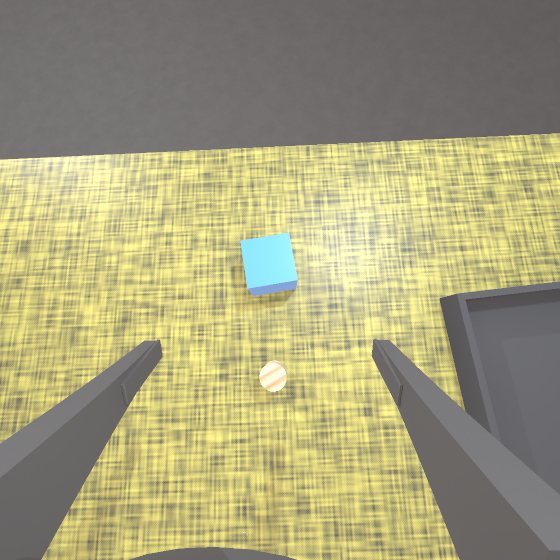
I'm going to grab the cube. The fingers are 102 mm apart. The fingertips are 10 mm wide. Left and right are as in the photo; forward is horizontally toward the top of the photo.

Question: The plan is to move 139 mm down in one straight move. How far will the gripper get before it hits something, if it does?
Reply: All the way
